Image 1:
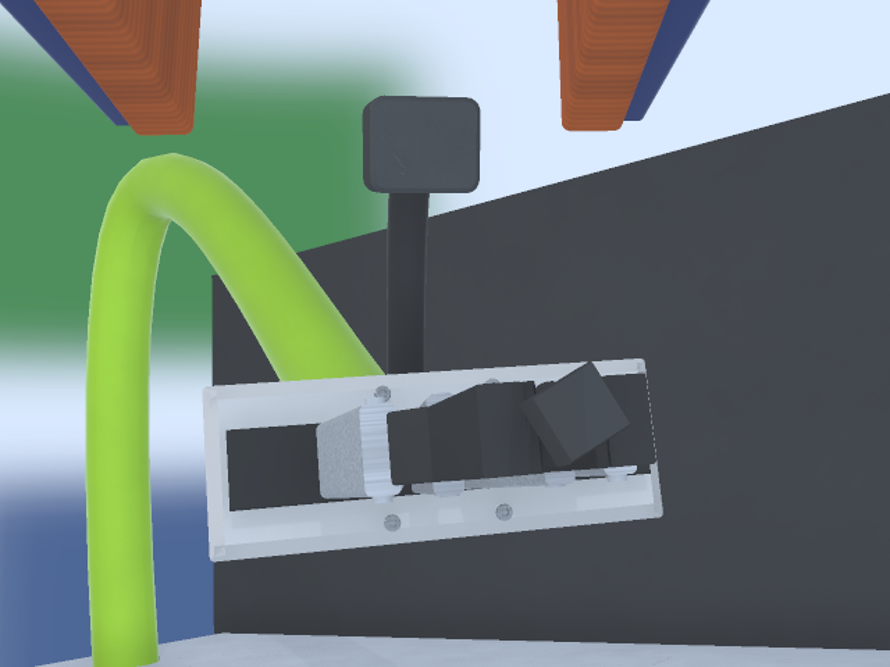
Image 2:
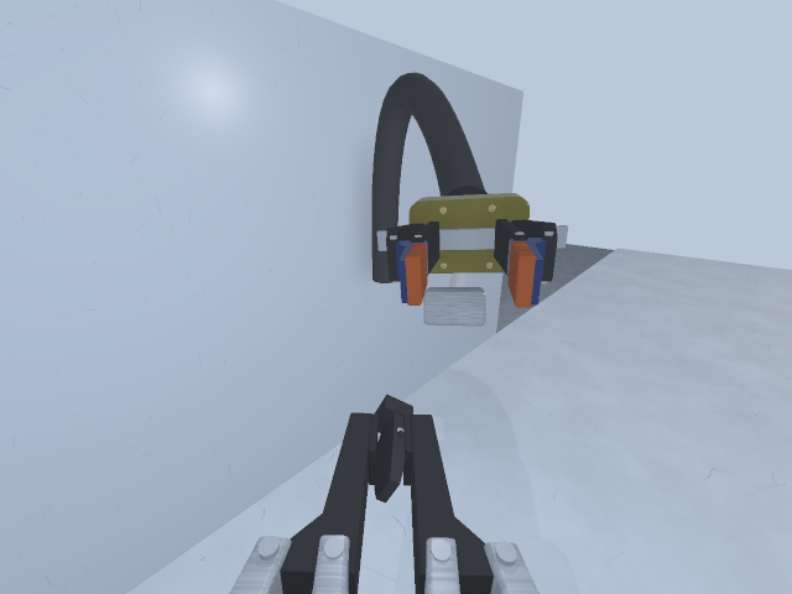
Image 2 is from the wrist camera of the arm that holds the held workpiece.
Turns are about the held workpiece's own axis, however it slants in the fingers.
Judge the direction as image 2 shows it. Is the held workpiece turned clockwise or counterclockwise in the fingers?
Clockwise
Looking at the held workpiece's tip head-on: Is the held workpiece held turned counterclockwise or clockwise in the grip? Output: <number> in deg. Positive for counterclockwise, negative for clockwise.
26
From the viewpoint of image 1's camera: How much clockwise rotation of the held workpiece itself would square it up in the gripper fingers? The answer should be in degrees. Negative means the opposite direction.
26
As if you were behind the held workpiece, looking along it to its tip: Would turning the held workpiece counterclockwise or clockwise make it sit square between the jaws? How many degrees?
26 degrees counterclockwise
